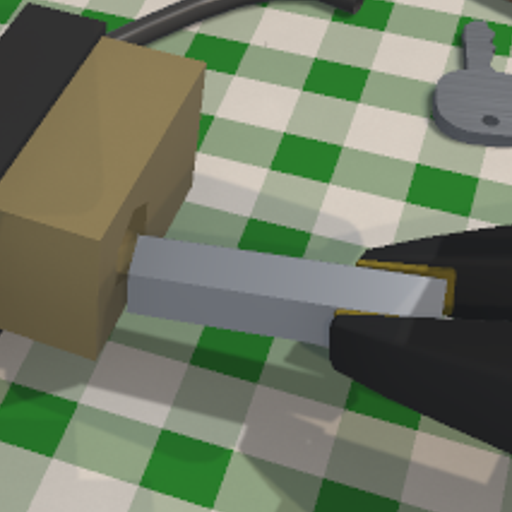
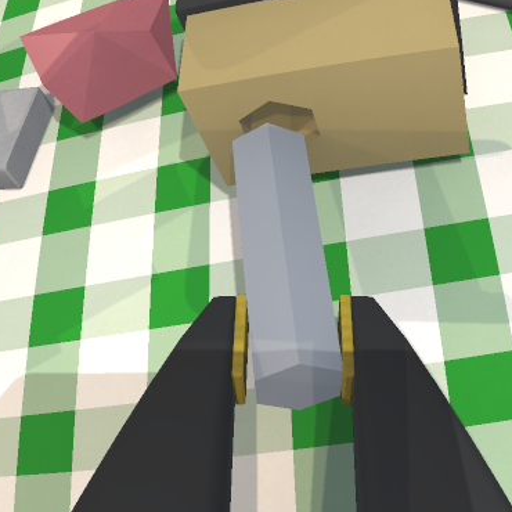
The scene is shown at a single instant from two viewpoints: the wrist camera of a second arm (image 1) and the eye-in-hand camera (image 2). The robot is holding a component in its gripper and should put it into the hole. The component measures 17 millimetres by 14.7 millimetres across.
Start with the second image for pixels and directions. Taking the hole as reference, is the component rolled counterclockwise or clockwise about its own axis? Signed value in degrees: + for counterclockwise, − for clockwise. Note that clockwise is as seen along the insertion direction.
-14
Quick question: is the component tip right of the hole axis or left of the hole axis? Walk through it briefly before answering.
Tip at (268, 152), hole at (280, 128)
Gap along the axis ≈ 2.6 mm
Pushed straight in, it lands at (268, 142)
Its miss has a component of 11.0 px left
Scale that way ≈ 4.81 px/mm
Offset = 11.0 / 4.81 = 2.3 mm
Final answer: left
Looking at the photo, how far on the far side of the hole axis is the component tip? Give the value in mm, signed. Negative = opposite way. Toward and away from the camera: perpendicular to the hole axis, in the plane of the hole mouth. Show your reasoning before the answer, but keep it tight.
The second image: tip at (268, 152), hole at (280, 128)
The first image: tip at (136, 273), hole at (131, 243)
Let g be the gap along the axis, d the offset away from the second image's camera, and s the offset to the right in the second image
s ≈ -2.3 mm
In the second image it looks 5.0 mm out along the axis: 0.76 g + 0.65 d + 0.01 s = 5.0
In the first image it looks 5.1 mm across the axis (down is positive): 0.86 d - 0.52 s = 5.1
Solving: g = 2.7 mm, d = 4.5 mm
Final answer: 4.5
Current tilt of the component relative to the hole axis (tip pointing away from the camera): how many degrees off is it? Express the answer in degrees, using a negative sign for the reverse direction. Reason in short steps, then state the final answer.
If it were straight, the component would be seen about 52° from end-on
It's seen about 46° from end-on
Its tail end leans 52 - 46 = 6° closer to the camera, so its tip points farther from the camera
Final answer: 6
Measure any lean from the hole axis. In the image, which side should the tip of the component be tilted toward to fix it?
Right
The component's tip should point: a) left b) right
b
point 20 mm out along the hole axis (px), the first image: (231, 274)
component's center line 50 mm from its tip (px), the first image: (407, 315)
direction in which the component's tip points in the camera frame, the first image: [-0.95, -0.17, 0.26]
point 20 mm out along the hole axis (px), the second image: (279, 208)
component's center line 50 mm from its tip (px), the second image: (295, 361)
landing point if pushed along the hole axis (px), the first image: (124, 269)
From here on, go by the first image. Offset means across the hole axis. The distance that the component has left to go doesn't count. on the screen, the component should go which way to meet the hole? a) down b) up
b
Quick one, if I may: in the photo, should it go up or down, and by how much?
Up, 5.1 mm
